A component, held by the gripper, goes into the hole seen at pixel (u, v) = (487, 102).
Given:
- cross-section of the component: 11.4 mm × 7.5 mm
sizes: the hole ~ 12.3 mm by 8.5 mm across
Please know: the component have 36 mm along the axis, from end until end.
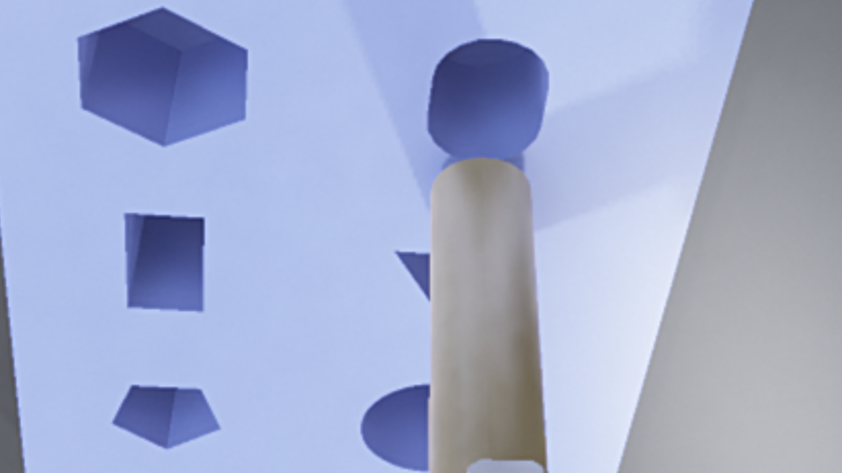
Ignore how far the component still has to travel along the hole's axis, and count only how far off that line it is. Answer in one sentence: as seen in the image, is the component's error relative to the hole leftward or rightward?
Its error is leftward.

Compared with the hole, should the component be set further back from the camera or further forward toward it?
Further forward

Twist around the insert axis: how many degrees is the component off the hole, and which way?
6.9°, counterclockwise

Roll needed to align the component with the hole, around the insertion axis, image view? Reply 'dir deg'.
cw 6.9

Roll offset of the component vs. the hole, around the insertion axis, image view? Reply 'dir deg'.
ccw 6.9
